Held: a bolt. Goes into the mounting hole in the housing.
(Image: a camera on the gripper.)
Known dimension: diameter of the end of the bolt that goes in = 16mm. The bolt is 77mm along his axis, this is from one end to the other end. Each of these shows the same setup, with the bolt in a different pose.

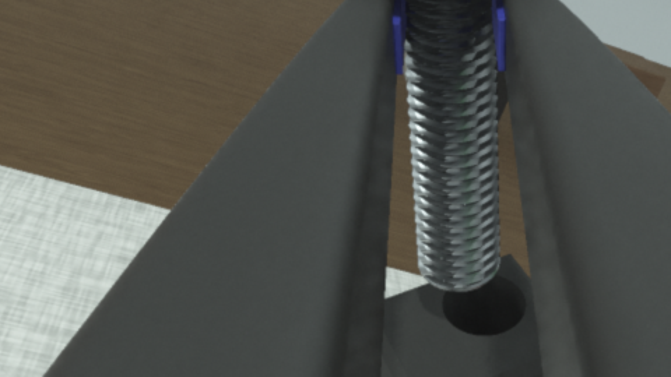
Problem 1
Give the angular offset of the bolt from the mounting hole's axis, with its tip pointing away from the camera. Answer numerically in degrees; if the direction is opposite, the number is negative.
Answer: 0
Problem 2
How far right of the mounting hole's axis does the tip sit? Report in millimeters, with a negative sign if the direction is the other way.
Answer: -5
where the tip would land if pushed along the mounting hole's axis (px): (460, 303)
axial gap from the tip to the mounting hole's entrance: 10 mm

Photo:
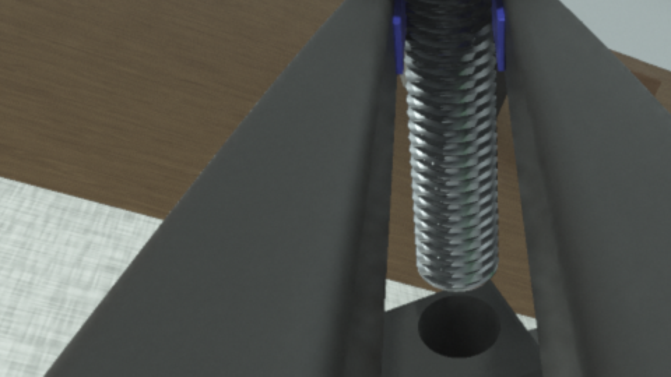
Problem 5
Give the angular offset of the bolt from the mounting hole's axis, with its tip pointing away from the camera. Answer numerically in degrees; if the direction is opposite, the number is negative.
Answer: 0
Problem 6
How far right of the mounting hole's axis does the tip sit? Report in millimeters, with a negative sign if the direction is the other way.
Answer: 0
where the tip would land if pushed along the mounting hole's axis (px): (459, 325)
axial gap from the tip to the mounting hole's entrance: 16 mm

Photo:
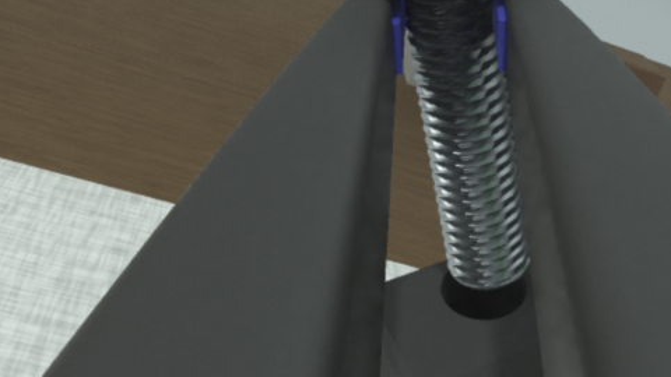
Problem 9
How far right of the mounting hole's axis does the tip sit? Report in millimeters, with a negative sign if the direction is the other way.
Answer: 1
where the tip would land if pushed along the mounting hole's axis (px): (489, 276)
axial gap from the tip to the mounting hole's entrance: 4 mm

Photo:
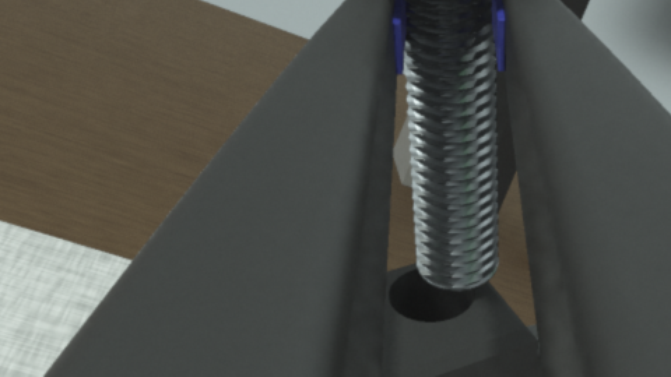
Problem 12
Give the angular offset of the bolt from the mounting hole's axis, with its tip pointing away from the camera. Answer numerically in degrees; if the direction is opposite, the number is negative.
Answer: 7
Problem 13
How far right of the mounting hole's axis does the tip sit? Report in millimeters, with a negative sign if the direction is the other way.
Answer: 5
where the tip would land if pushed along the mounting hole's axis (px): (458, 280)
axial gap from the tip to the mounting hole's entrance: 4 mm

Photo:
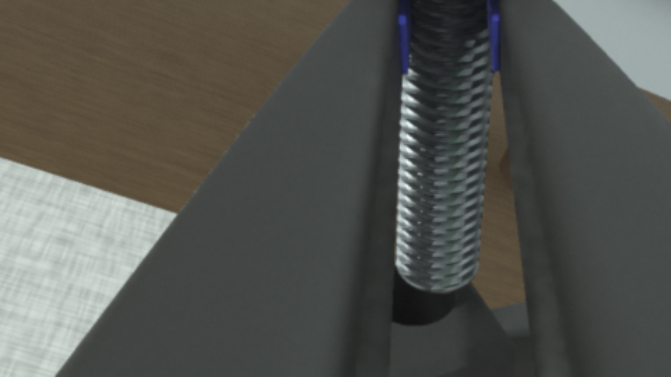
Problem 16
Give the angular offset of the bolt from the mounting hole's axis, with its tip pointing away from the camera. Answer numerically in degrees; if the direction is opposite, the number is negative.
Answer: 0
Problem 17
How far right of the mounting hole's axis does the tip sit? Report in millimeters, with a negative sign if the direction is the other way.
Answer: 4
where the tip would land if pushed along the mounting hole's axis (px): (436, 289)
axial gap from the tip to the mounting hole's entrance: 6 mm

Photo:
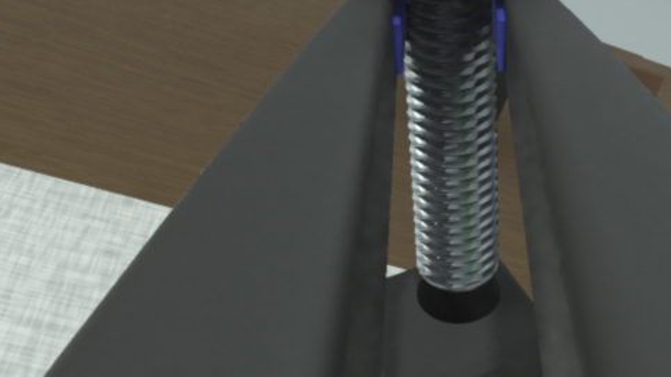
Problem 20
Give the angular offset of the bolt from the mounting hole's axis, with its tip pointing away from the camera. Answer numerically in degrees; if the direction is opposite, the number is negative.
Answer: 0
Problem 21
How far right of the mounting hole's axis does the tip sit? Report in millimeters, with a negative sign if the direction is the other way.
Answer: 0
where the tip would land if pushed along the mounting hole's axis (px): (458, 291)
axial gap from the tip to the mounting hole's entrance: 7 mm

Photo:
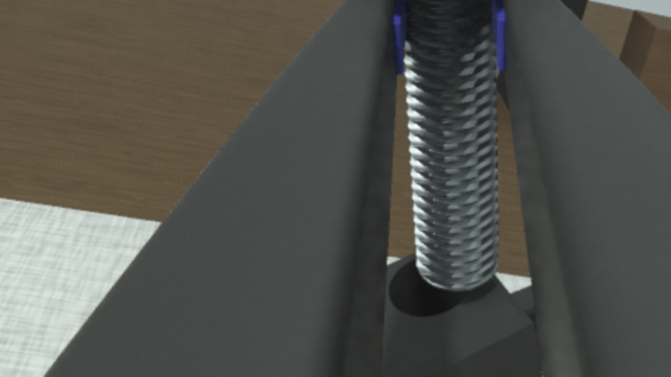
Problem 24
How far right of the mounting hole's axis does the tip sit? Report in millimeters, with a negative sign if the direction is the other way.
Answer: 6
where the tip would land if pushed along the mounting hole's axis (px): (461, 280)
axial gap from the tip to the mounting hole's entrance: 4 mm

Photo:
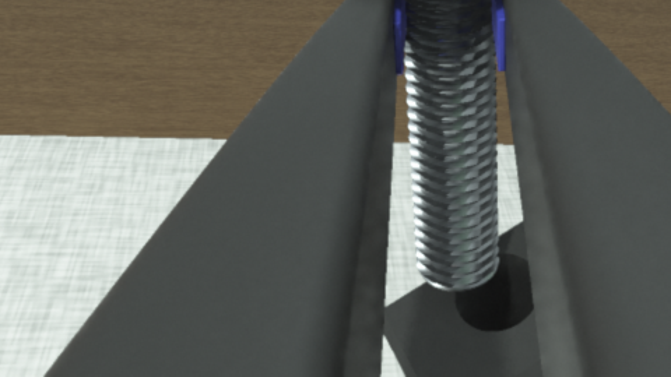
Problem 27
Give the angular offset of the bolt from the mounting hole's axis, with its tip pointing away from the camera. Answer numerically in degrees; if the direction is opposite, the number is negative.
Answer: -8
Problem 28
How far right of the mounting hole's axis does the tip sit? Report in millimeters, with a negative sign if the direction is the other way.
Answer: -5
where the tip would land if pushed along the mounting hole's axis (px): (461, 272)
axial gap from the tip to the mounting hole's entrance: 3 mm
